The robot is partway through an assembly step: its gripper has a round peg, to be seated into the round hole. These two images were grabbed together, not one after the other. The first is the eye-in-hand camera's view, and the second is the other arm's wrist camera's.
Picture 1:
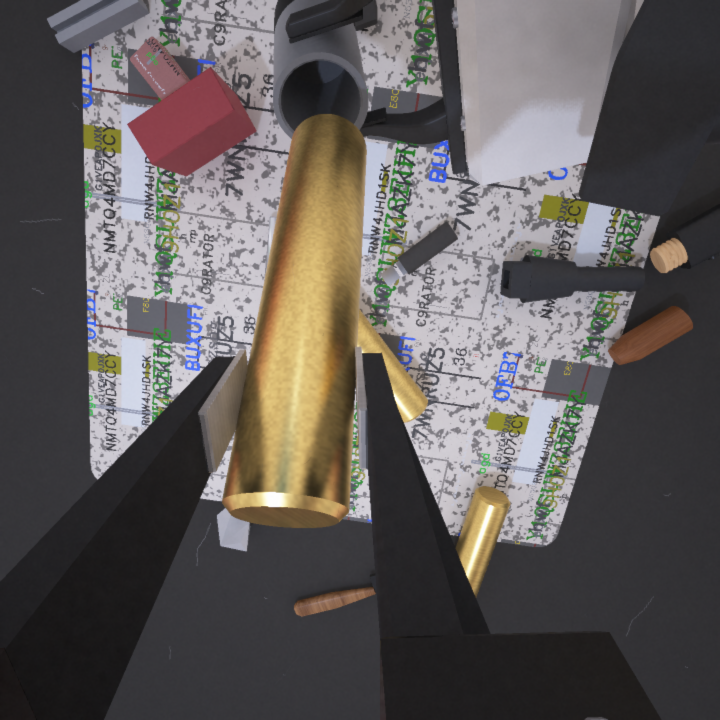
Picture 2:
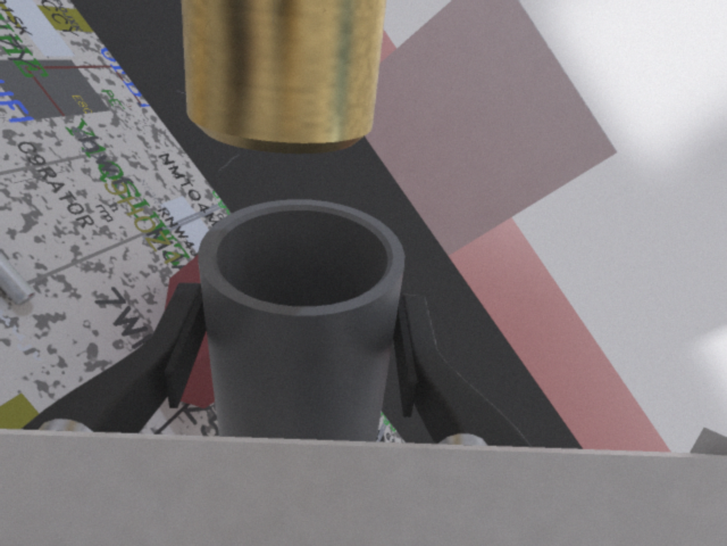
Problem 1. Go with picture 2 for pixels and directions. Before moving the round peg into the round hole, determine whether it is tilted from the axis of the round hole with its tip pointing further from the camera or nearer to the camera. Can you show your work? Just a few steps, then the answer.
Tip at (282, 130)
10 mm back along its center line: (284, 58)
If it were straight, that would be at (281, 60)
The difference has a component of 2.6 px further from the camera
At about 2.02 px/mm, that's 2.6 / 2.02 = 1.3 mm
Its tail end leans asin(1.3 / 10) = 7° that way, so its tip points nearer to the camera
=> Nearer

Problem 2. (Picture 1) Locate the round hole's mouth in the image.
(321, 105)

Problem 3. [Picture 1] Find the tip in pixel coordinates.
(329, 147)

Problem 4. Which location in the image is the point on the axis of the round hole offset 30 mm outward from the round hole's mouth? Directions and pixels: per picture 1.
(325, 155)

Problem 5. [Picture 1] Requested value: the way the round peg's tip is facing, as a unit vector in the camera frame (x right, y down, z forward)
[0.05, -0.86, 0.50]

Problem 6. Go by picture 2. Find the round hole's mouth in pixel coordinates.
(303, 248)

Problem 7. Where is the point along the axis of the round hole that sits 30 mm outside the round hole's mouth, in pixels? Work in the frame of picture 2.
(307, 68)

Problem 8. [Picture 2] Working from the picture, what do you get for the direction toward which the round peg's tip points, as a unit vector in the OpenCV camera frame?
[-0.10, 0.87, 0.48]

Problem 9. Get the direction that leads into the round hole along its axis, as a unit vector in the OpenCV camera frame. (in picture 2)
[-0.08, 0.80, 0.59]

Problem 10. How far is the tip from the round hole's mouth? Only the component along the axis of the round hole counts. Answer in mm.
21.0 mm

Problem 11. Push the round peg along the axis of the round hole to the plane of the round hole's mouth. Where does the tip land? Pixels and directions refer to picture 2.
(282, 249)

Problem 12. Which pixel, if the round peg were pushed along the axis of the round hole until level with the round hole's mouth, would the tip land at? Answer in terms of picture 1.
(326, 113)

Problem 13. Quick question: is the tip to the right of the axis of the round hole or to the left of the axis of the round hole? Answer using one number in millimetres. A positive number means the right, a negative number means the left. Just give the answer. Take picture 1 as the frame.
1.5

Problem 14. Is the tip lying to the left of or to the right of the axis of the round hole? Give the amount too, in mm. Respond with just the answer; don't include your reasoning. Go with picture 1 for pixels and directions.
Right, 1.5 mm
